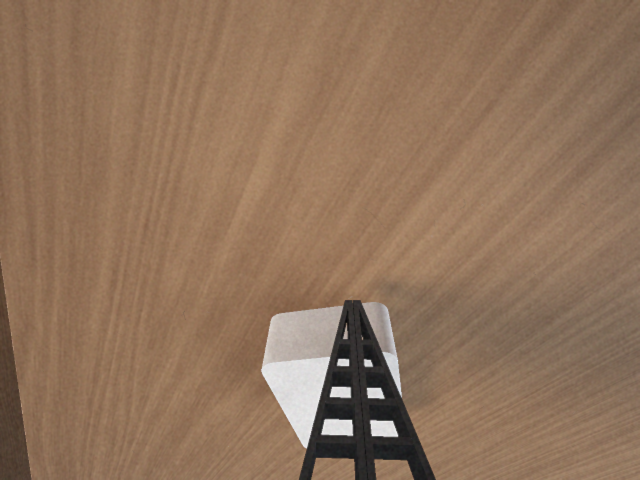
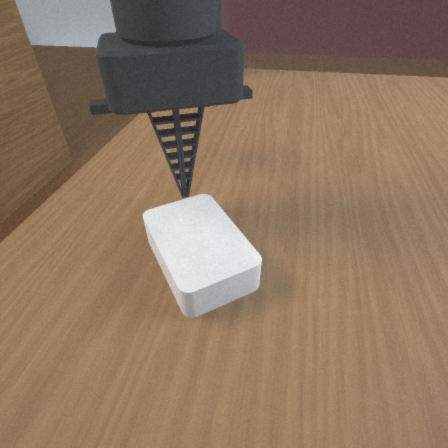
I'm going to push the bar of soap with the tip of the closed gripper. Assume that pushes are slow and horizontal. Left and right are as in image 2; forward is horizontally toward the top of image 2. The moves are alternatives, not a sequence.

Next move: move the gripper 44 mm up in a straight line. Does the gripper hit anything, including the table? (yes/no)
no

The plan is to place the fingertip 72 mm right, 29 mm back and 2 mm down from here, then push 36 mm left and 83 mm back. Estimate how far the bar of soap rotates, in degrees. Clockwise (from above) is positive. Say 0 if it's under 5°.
26

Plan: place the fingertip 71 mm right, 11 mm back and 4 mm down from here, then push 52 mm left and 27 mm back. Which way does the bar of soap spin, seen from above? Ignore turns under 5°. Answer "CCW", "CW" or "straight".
CCW

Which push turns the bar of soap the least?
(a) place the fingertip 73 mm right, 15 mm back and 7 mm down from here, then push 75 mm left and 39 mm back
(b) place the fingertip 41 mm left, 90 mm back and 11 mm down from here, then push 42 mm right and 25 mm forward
(b)

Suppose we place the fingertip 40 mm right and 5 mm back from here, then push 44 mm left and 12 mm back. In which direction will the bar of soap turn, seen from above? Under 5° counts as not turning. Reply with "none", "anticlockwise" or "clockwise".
anticlockwise

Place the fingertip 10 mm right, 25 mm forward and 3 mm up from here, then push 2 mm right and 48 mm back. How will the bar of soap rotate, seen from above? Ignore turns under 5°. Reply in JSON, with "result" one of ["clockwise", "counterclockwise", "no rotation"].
{"result": "no rotation"}

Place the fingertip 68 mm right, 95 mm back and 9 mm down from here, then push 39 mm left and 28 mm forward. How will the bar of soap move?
It slides along with almost no turn.

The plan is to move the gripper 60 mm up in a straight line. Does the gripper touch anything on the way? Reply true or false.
false
